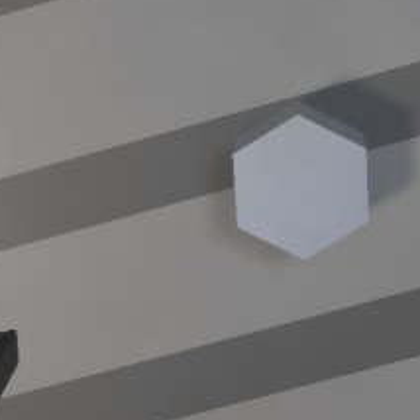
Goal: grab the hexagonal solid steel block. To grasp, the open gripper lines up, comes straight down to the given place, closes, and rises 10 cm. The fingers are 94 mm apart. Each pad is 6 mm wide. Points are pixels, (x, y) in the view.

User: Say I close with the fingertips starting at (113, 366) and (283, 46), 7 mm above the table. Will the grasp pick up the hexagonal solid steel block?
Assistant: No.
